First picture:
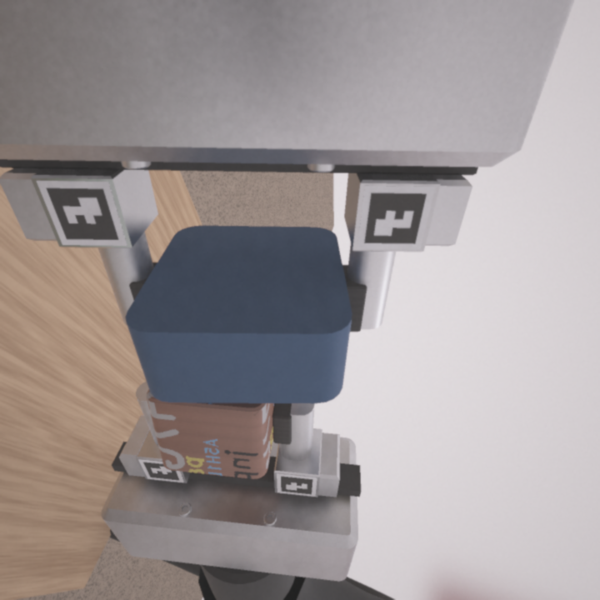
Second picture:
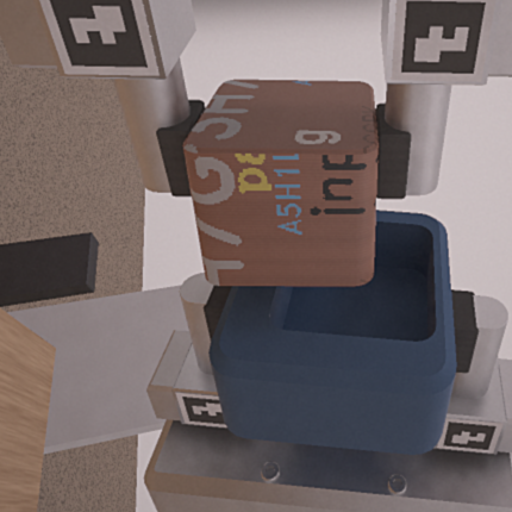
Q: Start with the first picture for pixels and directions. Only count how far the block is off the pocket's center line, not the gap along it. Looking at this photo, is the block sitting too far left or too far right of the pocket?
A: It's sitting too far left.
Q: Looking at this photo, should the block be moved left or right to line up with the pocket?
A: It should be moved right.
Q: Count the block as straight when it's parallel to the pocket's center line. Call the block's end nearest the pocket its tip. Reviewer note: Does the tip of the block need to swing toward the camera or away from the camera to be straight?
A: The tip needs to swing 5° toward the camera.
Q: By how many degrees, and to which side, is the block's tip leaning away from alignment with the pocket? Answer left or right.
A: 2 degrees, right
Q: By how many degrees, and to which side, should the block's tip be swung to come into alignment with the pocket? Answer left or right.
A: 2 degrees, left
